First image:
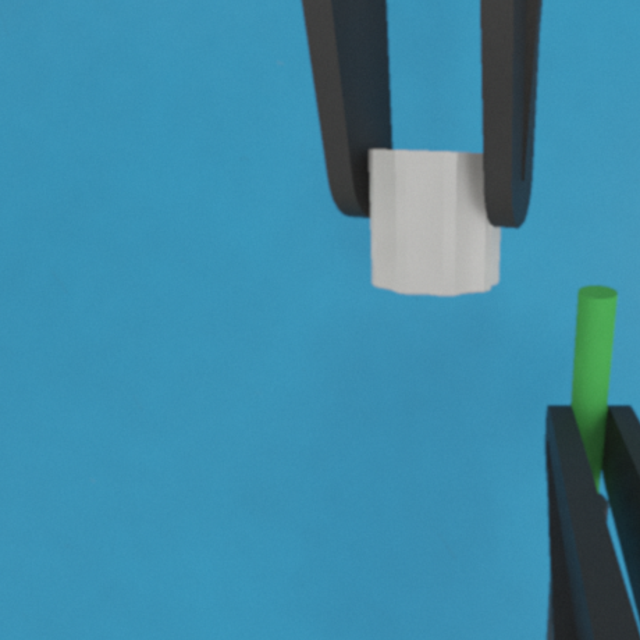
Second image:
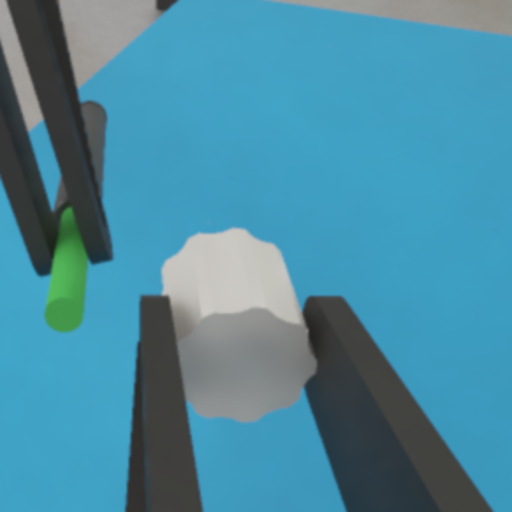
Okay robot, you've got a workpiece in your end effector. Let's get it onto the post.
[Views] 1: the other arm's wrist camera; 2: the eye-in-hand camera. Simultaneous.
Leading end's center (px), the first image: (435, 282)
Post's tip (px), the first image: (597, 291)
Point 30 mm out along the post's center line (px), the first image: (610, 125)
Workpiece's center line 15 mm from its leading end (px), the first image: (435, 200)
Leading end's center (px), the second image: (223, 282)
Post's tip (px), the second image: (63, 315)
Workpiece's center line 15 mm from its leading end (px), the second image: (234, 333)
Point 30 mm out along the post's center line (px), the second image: (51, 406)
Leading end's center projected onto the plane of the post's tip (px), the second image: (222, 277)
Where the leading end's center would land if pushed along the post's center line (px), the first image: (435, 292)

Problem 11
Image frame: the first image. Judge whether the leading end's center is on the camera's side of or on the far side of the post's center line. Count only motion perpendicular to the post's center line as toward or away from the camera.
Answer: Camera's side

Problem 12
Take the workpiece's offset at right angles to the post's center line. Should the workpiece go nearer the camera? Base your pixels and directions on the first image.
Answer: No

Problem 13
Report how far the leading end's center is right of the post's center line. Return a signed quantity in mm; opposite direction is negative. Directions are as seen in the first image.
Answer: -30.6

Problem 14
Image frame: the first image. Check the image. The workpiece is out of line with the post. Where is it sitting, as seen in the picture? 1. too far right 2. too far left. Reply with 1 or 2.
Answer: 2

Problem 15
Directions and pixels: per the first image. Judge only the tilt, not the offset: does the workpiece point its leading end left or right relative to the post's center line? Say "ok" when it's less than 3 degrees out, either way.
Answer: ok

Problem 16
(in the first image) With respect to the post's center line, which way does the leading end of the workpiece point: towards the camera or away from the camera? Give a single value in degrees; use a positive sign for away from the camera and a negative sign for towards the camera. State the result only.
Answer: -9
